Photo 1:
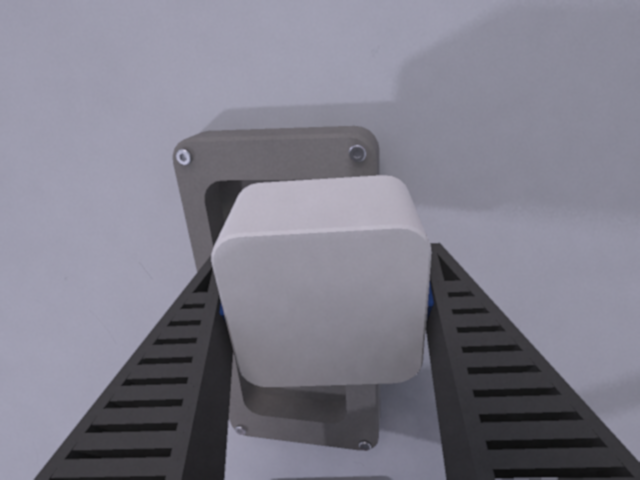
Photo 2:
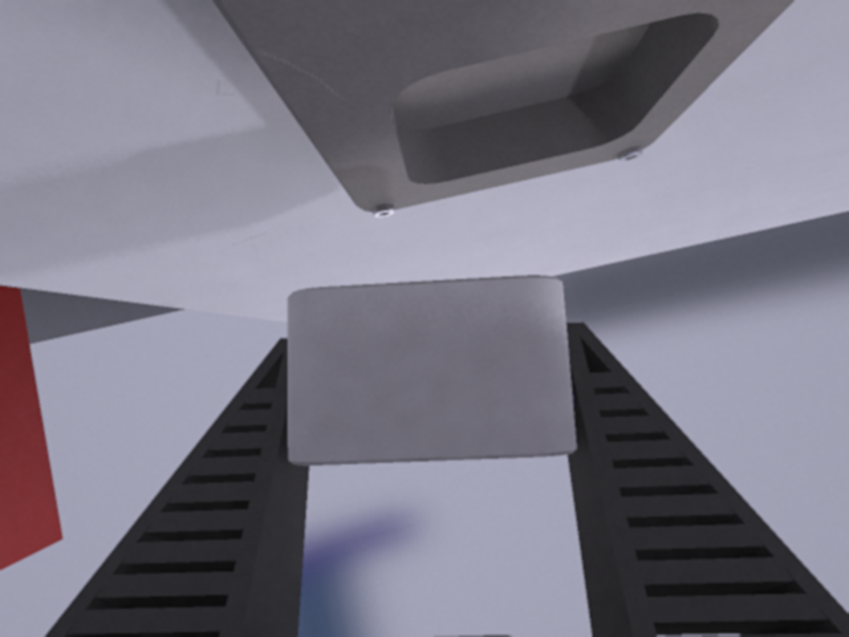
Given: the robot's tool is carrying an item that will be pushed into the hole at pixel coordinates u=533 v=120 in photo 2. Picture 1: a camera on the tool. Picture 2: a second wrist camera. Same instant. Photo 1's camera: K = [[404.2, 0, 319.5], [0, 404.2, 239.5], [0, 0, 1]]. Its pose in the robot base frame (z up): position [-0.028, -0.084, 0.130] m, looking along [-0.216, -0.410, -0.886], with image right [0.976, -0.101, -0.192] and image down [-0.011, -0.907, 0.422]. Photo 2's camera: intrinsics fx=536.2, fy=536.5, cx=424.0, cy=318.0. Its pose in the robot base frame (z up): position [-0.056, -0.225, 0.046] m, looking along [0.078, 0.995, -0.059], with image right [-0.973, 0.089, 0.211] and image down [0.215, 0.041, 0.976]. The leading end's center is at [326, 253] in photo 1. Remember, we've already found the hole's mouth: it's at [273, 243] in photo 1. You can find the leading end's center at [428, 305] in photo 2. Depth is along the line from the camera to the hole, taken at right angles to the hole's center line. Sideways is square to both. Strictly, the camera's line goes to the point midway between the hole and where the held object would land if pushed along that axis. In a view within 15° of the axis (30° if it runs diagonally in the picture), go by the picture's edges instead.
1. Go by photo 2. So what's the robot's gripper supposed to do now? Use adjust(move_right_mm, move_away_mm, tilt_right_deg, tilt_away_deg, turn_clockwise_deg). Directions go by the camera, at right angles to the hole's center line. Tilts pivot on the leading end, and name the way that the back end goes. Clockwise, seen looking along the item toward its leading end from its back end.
adjust(24.0, -7.3, 9, 7, 0)
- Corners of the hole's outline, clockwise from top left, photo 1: [200, 180], [335, 179], [341, 302], [222, 296]
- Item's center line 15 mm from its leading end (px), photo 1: [325, 289]
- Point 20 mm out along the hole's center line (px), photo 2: [561, 239]
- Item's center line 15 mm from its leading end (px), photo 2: [432, 389]
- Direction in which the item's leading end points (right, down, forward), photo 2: [-0.04, -0.99, 0.15]
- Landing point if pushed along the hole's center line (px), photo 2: [399, 171]
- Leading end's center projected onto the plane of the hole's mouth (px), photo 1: [340, 217]

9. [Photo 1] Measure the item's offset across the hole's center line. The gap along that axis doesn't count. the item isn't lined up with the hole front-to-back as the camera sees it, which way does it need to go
back, away from the camera

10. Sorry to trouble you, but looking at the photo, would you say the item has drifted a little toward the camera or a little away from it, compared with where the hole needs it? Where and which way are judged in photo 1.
toward

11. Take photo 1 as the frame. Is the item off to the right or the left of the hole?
It's off to the right.

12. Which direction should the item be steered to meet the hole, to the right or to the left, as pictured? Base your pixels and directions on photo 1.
It should be steered to the left.
